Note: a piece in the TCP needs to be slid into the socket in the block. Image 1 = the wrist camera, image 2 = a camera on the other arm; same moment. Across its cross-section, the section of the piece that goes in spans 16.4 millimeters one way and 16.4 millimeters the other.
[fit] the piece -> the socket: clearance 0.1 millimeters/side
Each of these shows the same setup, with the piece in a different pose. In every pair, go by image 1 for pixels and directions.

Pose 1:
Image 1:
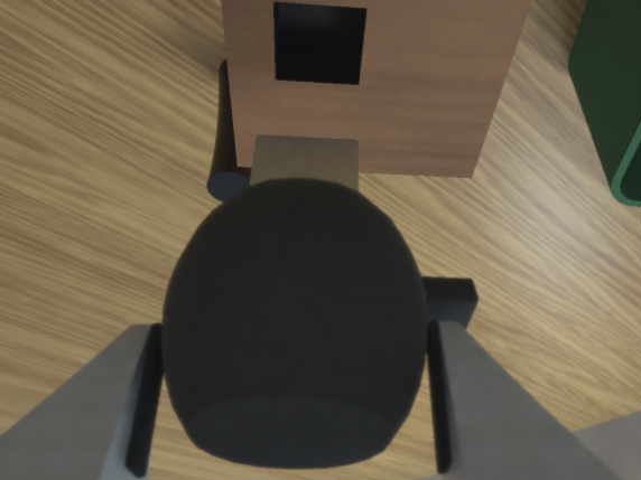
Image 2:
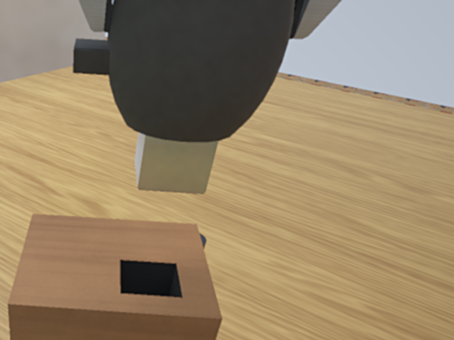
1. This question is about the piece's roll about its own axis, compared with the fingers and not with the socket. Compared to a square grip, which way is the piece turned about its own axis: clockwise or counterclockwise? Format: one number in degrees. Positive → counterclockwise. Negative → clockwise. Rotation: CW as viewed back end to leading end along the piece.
-4
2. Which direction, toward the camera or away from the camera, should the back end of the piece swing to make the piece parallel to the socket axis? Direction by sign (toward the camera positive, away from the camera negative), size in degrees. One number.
0
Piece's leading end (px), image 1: [307, 171]
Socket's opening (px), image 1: [318, 46]
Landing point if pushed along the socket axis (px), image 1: [311, 76]
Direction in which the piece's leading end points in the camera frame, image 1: [-0.01, -0.81, 0.59]

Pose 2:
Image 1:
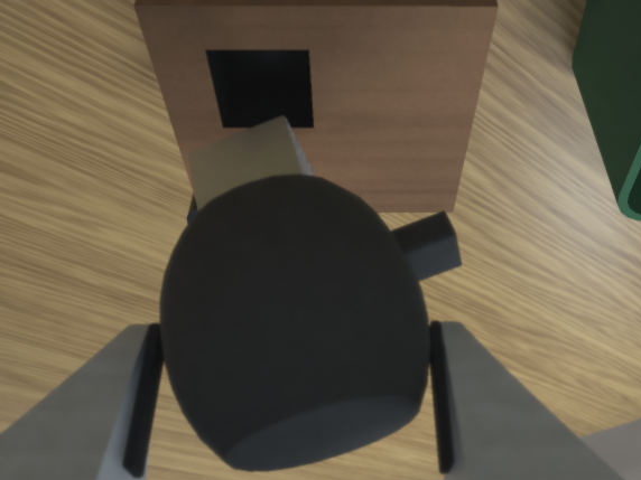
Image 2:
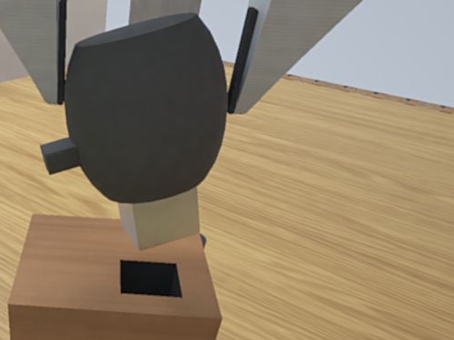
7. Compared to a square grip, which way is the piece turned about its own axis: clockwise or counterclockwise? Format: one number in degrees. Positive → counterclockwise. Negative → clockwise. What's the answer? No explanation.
15
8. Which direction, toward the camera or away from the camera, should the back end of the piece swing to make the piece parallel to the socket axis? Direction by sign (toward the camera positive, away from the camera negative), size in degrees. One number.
1
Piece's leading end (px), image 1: [255, 162]
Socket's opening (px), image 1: [263, 91]
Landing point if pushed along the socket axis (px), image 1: [260, 112]
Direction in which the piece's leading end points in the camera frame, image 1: [-0.27, -0.83, 0.48]

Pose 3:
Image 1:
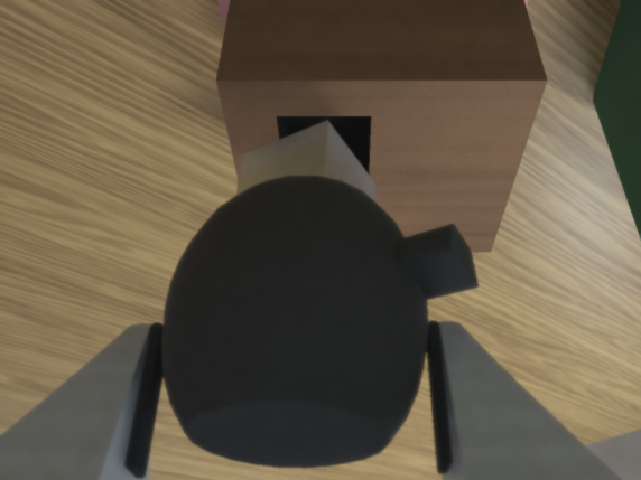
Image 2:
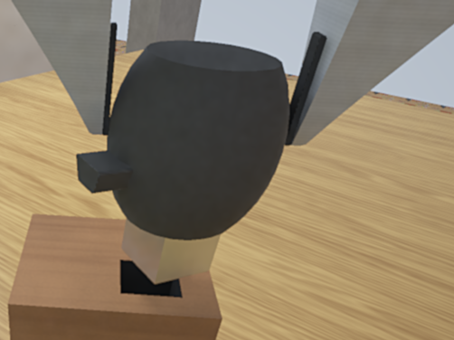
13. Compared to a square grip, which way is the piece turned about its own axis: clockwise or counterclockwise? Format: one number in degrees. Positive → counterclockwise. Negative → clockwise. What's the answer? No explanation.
29
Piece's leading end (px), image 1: [311, 166]
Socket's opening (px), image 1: [325, 150]
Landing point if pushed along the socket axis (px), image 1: [313, 129]
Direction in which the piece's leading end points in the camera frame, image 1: [0.02, -0.83, 0.56]
